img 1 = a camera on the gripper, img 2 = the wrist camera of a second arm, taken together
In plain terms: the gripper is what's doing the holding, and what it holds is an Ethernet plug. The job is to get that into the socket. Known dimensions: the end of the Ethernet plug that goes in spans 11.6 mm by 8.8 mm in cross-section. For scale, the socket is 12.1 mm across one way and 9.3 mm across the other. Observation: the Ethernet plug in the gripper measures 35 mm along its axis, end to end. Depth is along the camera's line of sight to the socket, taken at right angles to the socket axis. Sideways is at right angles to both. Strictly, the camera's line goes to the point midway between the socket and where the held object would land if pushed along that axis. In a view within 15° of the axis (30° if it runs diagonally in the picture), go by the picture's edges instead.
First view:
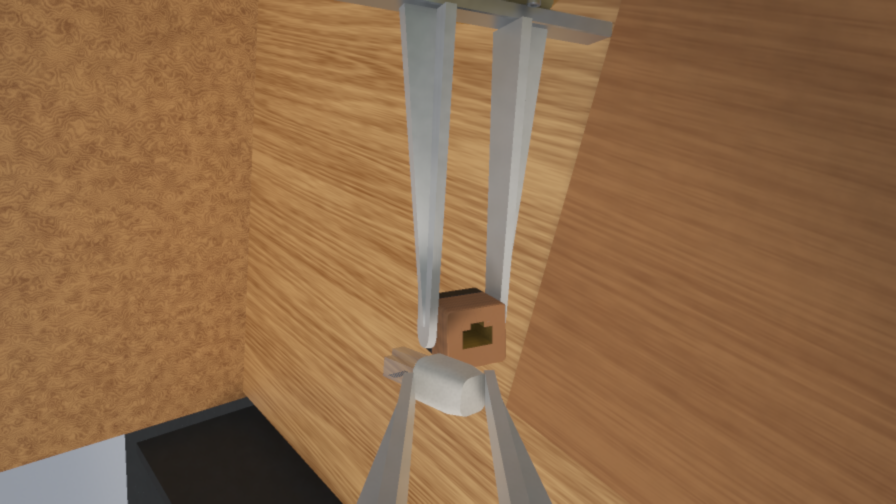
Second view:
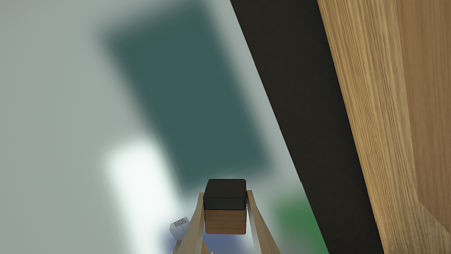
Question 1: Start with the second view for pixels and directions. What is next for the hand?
Swing the Ethernet plug's back end 23° left and 5° farther from the camera, pivoting on its tip. Turn it 8° counterclockwise, as seen from its back end. Shift the Ethernet plug 30.4 mm right and 9.5 mm closer to the camera. Then guide it straight in.
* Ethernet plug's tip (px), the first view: (396, 362)
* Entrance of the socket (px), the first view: (477, 337)
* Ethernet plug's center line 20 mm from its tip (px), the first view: (438, 380)
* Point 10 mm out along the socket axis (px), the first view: (490, 347)
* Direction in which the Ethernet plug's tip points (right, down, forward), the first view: [-0.73, -0.14, 0.67]
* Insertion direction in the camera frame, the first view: [-0.39, -0.19, 0.90]
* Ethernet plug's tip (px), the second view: (177, 222)
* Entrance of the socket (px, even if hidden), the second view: (227, 222)
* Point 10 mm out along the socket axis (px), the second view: (227, 236)
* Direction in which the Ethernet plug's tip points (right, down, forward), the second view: [-0.44, -0.87, -0.22]
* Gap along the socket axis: 2.5 mm
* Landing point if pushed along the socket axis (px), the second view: (177, 219)
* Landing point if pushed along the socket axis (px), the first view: (394, 360)
